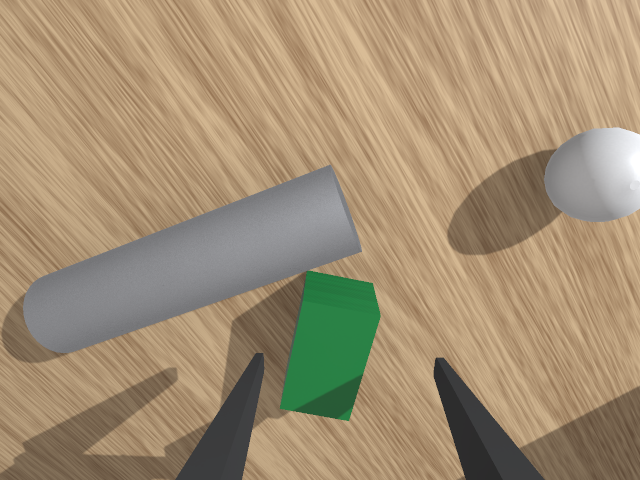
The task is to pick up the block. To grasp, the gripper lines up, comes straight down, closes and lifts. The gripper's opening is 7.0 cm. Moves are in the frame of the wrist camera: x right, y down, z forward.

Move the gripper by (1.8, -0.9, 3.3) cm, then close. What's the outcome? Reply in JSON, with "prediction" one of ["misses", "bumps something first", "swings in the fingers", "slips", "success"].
{"prediction": "bumps something first"}

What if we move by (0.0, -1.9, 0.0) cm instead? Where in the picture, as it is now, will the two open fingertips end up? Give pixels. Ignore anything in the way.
(263, 315) and (434, 319)

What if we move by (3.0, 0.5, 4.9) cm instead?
(331, 340) and (461, 344)

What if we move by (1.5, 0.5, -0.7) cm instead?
(299, 379) and (478, 384)

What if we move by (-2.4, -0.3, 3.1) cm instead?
(224, 335) and (365, 339)

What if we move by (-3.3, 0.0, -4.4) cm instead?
(130, 410) and (368, 416)
